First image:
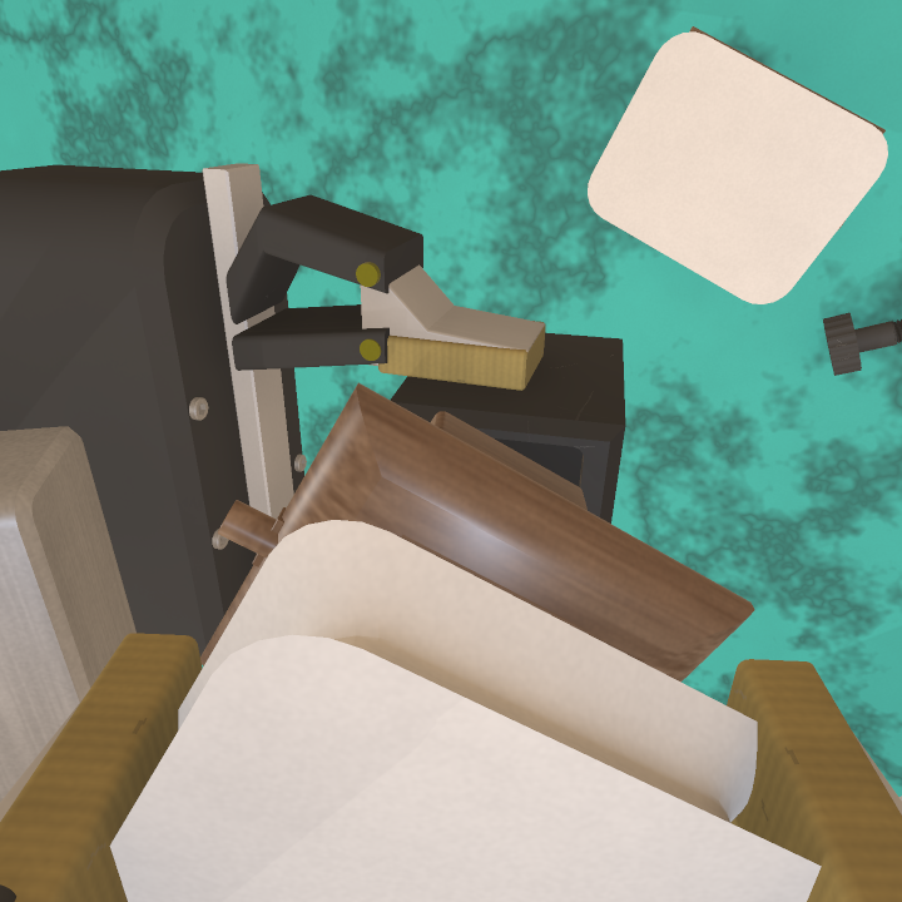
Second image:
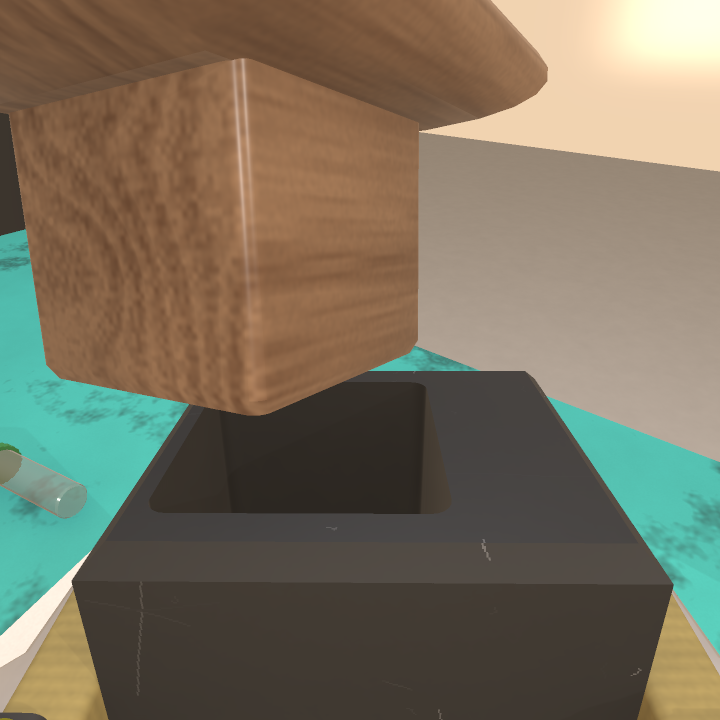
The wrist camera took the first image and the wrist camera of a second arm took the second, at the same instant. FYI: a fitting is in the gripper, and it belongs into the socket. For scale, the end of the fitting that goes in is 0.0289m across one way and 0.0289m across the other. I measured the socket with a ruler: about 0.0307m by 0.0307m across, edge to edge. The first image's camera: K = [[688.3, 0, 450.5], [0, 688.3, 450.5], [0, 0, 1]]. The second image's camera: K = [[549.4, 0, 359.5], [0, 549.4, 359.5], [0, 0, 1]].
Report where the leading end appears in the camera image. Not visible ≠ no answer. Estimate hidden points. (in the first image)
(469,509)
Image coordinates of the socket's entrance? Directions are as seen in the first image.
(496,510)
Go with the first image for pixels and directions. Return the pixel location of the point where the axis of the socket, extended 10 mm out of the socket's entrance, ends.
(488,539)
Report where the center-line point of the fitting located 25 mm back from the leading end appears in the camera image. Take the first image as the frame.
(466,600)
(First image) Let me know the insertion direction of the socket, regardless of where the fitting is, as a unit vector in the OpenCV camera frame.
[0.21, -0.45, 0.87]
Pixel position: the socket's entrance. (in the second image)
(312,434)
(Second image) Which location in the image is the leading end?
(247,363)
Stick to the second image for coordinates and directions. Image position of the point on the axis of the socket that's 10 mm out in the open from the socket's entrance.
(308,359)
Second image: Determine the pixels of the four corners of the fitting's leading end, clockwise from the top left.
(53,377), (240,334), (413,351), (259,417)
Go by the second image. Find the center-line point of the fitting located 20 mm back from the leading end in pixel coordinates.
(234,172)
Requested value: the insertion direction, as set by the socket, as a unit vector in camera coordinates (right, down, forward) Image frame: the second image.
[0.01, 0.93, 0.38]
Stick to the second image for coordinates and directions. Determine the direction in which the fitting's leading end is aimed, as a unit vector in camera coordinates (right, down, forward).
[0.02, 0.98, 0.22]
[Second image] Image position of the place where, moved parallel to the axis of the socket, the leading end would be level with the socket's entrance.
(254,448)
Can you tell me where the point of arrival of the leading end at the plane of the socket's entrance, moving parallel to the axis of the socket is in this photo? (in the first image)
(479,479)
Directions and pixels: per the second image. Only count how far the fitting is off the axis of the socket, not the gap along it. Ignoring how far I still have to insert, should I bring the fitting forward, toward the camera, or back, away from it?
I should bring it back.
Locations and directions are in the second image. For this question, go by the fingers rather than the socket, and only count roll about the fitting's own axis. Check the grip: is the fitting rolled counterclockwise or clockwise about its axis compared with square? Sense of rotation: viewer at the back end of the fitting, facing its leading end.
clockwise
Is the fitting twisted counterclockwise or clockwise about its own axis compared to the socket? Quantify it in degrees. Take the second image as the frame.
30 degrees clockwise
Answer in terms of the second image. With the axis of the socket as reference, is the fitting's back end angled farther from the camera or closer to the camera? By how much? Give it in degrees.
10 degrees farther
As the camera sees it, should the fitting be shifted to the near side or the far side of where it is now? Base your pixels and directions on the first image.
the far side
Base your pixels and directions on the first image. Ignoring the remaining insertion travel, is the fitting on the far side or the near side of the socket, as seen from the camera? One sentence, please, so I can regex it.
It is on the near side.
